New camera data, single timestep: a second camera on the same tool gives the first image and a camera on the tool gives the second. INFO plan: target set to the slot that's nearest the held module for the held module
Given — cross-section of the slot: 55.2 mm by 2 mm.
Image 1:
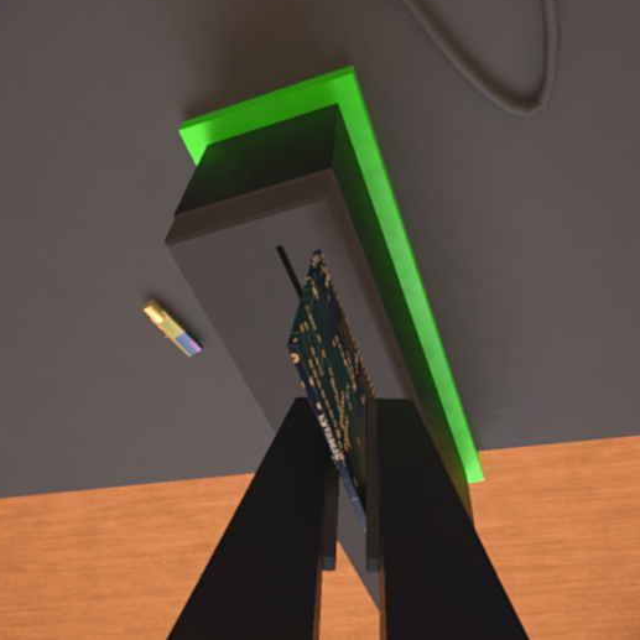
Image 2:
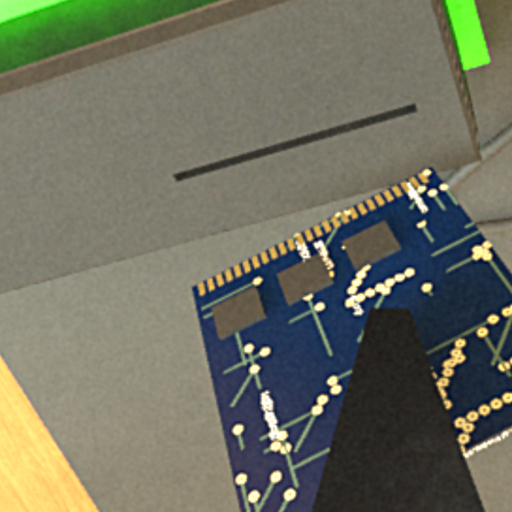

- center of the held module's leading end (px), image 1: [353, 345]
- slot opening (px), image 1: [314, 324]
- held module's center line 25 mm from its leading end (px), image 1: [352, 387]
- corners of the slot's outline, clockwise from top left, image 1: [275, 248], [282, 246], [348, 389], [342, 390]
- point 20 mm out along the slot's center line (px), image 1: [310, 372]
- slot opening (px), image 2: [292, 143]
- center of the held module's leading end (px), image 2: [313, 228]
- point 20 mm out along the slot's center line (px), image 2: [283, 195]
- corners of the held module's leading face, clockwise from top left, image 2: [194, 284], [428, 167], [430, 173], [198, 290]
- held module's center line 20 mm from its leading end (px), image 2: [341, 288]
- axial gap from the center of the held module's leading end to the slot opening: 15.2 mm
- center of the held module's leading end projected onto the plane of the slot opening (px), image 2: [318, 188]
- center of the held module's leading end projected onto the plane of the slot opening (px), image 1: [354, 310]
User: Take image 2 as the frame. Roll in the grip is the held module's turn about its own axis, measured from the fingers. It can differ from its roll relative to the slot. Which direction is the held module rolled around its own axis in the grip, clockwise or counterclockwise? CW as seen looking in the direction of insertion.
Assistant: counterclockwise
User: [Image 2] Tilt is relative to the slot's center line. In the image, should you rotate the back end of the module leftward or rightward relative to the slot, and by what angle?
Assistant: Leftward, 18°
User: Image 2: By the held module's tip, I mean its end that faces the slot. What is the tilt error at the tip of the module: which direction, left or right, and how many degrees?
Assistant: Left, 18°
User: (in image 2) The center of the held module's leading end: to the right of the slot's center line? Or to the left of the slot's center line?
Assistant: right
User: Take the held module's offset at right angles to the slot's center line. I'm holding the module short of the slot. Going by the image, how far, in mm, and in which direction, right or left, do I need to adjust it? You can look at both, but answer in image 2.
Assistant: 6.9 mm, left
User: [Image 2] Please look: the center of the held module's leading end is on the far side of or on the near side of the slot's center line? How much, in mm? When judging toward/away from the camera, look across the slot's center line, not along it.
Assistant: 10.3 mm to the far side
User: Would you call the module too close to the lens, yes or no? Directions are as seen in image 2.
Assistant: No
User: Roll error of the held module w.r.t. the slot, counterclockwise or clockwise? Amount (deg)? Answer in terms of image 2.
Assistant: 2 degrees counterclockwise
